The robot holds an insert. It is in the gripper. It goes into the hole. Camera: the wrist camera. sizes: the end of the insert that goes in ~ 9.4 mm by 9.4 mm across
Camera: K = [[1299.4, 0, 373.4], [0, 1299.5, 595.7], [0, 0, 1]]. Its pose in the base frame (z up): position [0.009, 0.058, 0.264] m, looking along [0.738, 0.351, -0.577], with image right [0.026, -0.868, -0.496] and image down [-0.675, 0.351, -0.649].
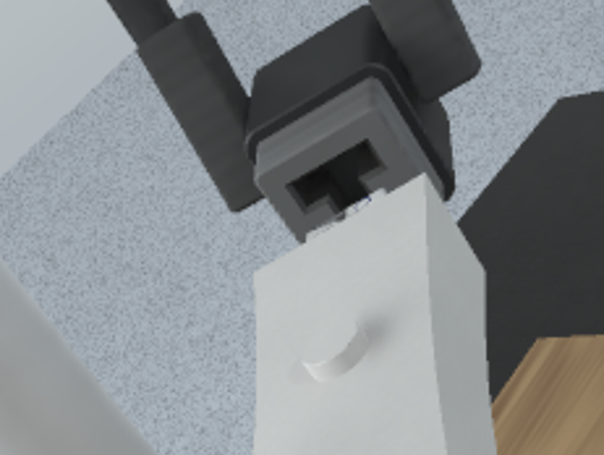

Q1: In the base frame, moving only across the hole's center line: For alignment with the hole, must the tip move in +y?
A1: yes

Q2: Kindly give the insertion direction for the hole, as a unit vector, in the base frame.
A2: [1.00, 0.00, 0.07]

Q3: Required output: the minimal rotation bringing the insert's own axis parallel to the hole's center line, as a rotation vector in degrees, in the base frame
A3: [0, -4, -3]

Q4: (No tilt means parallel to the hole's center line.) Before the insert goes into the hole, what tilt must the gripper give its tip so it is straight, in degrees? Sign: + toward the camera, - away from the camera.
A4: +5°

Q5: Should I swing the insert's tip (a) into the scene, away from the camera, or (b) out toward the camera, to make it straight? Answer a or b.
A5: b

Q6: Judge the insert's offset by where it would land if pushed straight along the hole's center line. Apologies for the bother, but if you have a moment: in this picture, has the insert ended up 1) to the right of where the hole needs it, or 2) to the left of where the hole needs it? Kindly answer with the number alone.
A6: 1

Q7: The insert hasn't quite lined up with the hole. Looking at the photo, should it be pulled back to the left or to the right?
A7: It should be pulled back to the left.
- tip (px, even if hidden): (368, 243)
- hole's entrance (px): (351, 200)
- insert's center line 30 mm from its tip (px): (373, 397)
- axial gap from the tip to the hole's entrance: 10 mm
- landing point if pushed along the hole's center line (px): (367, 195)
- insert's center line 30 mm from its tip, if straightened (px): (370, 420)
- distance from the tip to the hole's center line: 2 mm
